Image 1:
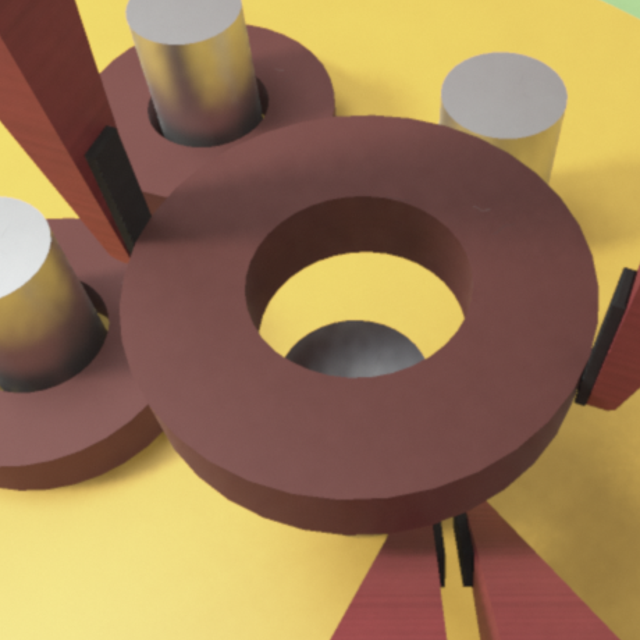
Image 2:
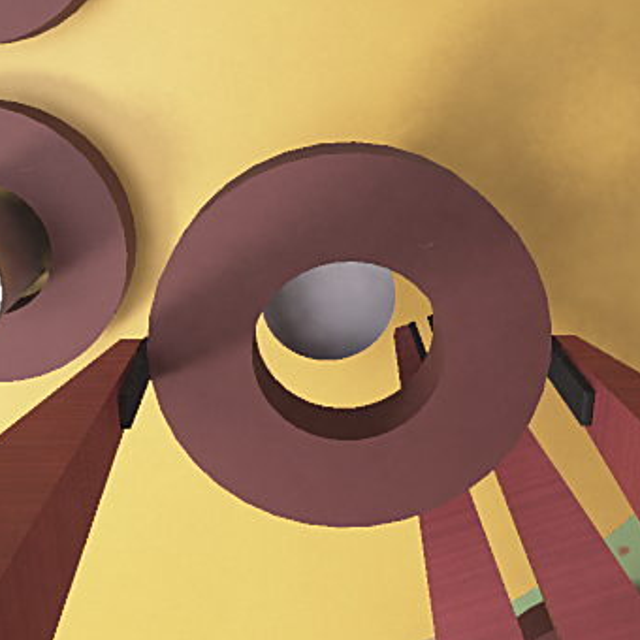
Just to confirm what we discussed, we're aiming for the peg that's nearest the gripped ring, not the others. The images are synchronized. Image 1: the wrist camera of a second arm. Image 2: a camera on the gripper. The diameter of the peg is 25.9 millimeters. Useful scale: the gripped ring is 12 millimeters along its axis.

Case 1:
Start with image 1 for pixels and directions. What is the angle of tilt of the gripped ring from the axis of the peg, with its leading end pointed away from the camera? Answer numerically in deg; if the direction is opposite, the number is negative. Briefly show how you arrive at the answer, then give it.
Leading end at (362,333)
10 mm back along its center line: (359,290)
If it were straight, that would be at (359,290)
The difference has a component of 0.1 px farther from the camera
At about 5.84 px/mm, that's 0.1 / 5.84 = 0.0 mm
Its tail end leans asin(0.0 / 10) = 0° that way
=> 0
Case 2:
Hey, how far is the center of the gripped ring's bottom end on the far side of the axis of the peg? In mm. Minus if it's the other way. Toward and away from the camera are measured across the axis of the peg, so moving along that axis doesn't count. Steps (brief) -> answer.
Image 1: leading end at (362,333), peg at (353,383)
Image 2: leading end at (344,327), peg at (327,298)
Let g be the gap along the axis, d the offset away from image 1's camera, and s the offset to the right in image 1
s ≈ 2.0 mm
In image 1 it looks 7.3 mm out along the axis: 0.53 g + 0.85 d - 0.01 s = 7.3
In image 2 it looks 5.3 mm out along the axis: 0.33 g - 0.89 d - 0.31 s = 5.3
Solving: g = 15.4 mm, d = -1.0 mm
=> -1.0
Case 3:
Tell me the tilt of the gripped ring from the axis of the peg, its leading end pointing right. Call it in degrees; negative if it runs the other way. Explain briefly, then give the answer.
Leading end at (362,333)
10 mm back along its center line: (359,290)
If it were straight, that would be at (359,290)
The difference has a component of 0.4 px left
At about 7.31 px/mm, that's 0.4 / 7.31 = 0.1 mm
Its tail end leans asin(0.1 / 10) = 1° that way, so its leading end points right
=> +1
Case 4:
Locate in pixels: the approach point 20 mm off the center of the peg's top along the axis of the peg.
(346,310)
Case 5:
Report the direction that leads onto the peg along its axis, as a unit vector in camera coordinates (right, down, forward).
[0.02, 0.46, 0.89]
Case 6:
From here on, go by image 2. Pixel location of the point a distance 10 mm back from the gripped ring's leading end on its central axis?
(347,349)
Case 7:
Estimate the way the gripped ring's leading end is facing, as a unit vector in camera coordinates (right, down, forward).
[0.02, -0.31, 0.95]
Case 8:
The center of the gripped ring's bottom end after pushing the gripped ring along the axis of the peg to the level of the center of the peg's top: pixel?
(339,298)
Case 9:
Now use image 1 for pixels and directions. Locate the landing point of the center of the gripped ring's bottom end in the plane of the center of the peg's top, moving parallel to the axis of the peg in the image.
(366,387)
